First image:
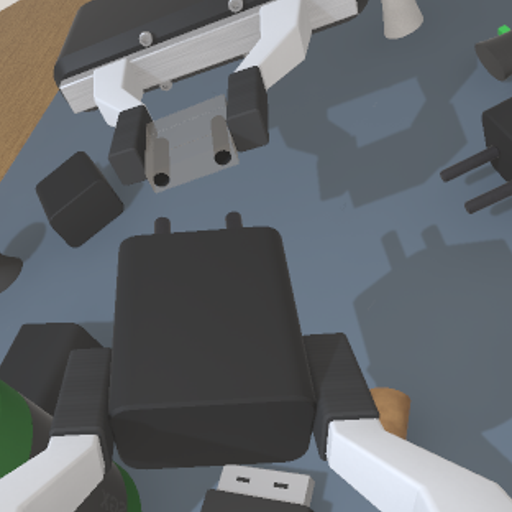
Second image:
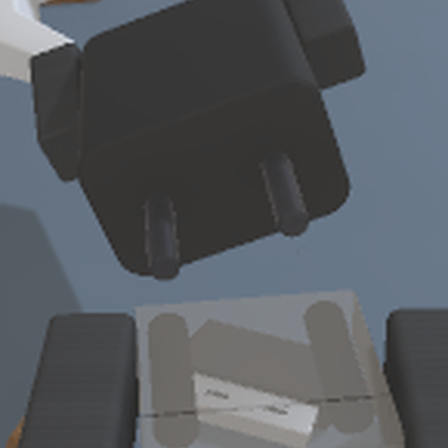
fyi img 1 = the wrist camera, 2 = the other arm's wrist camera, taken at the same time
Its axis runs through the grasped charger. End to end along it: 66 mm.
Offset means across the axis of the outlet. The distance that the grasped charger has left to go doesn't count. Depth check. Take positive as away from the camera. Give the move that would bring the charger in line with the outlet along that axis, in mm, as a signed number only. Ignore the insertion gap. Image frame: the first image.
-1.9
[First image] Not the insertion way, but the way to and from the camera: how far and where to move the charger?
1.9 mm closer to the camera
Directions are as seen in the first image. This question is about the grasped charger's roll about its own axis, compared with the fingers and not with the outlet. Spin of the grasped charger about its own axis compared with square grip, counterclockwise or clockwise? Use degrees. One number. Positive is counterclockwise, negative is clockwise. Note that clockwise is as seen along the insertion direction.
0
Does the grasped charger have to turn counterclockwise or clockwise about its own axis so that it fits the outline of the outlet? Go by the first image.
Counterclockwise
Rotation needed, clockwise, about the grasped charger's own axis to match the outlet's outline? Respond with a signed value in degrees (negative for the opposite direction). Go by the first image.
-18
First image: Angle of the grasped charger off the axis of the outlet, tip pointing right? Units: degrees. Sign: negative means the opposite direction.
0
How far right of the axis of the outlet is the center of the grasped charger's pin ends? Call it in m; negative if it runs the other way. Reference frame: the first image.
0.0007
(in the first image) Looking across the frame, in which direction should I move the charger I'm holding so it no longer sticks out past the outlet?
To the left.
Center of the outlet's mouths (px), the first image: (191, 169)
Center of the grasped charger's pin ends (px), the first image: (197, 219)
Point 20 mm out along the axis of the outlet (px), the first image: (194, 213)
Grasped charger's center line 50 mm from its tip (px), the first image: (208, 371)
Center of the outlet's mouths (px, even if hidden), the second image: (245, 322)
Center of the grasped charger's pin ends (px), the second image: (228, 248)
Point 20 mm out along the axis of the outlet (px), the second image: (229, 237)
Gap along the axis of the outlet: 0.0204 m
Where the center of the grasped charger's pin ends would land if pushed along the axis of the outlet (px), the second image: (245, 335)
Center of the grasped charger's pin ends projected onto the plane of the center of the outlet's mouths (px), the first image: (194, 174)
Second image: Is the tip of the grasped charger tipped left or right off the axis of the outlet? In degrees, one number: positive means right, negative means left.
0
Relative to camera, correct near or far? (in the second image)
Near
